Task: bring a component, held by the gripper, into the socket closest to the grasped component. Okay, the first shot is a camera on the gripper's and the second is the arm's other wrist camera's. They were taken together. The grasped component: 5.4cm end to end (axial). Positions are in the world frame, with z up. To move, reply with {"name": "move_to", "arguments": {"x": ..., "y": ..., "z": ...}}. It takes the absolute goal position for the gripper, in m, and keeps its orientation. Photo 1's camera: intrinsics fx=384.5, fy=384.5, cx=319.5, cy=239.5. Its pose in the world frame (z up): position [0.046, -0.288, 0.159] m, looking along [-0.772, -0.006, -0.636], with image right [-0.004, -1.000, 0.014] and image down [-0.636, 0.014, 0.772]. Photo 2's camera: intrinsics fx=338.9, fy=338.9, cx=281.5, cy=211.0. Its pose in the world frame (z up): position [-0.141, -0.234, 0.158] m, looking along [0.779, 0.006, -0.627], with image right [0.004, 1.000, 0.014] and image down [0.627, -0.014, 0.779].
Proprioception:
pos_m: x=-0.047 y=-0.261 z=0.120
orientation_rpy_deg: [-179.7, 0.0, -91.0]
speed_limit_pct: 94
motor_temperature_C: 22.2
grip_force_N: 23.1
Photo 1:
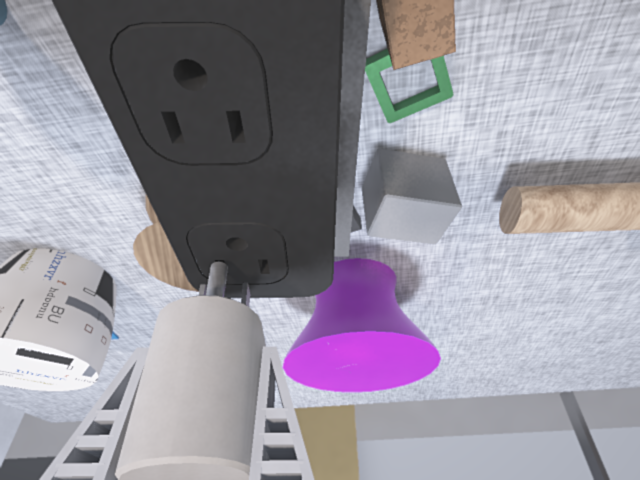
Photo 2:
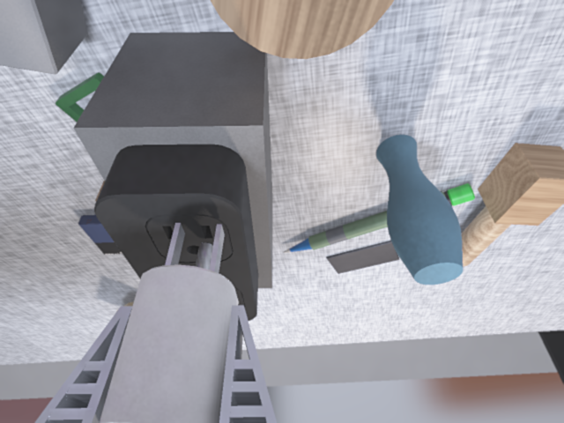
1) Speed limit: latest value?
94%
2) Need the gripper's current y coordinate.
-0.261 m
